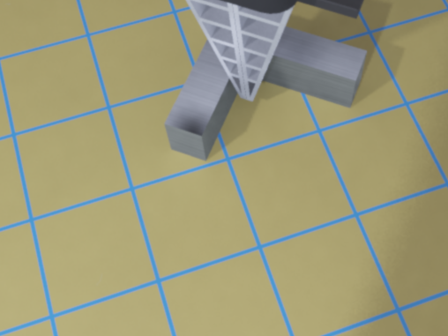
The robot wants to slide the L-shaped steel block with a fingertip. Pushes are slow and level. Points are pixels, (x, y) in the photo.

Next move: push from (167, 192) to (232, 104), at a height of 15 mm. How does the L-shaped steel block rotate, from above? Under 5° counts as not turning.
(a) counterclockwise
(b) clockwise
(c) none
c
